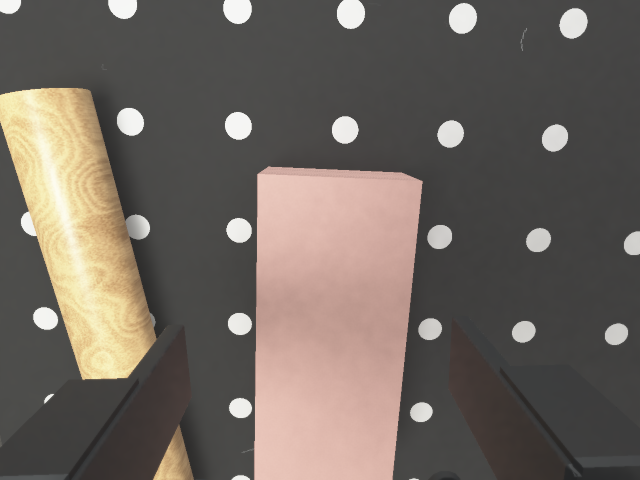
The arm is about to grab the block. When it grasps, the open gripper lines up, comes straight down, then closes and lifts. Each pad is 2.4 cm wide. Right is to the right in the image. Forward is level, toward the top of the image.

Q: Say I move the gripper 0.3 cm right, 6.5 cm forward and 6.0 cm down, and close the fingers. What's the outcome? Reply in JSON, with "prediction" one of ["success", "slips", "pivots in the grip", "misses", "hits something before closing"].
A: {"prediction": "misses"}
